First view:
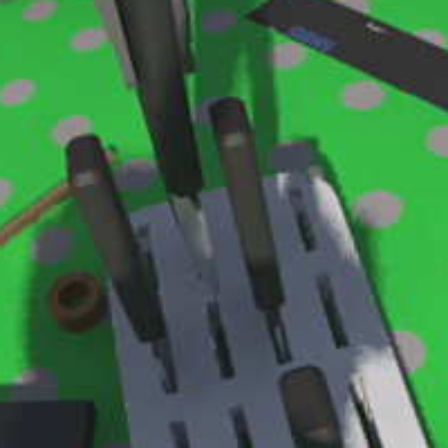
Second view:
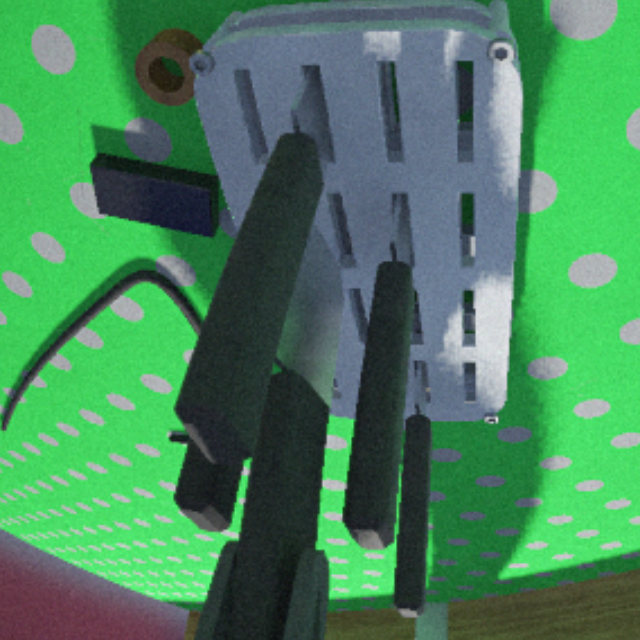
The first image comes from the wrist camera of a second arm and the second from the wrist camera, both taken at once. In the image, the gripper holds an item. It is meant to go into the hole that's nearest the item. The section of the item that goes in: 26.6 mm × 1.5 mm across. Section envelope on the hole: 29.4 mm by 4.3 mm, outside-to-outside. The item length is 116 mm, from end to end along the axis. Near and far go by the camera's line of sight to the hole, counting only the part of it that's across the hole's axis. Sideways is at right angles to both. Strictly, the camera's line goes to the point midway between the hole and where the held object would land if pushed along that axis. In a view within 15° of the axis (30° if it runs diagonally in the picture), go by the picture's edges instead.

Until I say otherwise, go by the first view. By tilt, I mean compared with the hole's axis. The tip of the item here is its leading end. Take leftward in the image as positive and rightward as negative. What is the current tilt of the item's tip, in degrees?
3°
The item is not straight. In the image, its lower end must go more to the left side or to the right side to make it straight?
right
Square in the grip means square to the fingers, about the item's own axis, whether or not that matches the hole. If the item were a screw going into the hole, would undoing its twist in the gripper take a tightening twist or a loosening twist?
It would take a tightening twist of 14 degrees.
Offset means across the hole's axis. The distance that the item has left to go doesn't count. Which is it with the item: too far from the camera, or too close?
Too far from the camera, 11.8 mm.
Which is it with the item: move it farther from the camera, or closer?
Move it closer to the camera, 11.8 mm.
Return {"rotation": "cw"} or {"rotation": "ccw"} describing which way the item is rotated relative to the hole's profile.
{"rotation": "ccw"}
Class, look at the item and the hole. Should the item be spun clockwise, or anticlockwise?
clockwise
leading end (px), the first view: x=203, y=278
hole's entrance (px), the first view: x=219, y=338
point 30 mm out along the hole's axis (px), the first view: x=200, y=282
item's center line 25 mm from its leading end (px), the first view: x=191, y=225
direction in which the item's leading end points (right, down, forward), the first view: [-0.05, 0.59, 0.80]
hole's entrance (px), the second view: x=341, y=233
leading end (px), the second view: x=325, y=242
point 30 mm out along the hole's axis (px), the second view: x=323, y=312
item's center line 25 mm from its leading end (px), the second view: x=311, y=318
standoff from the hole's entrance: 16.4 mm
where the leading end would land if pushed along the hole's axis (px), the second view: x=336, y=201
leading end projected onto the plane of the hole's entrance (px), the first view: x=213, y=308
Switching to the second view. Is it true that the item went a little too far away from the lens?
No
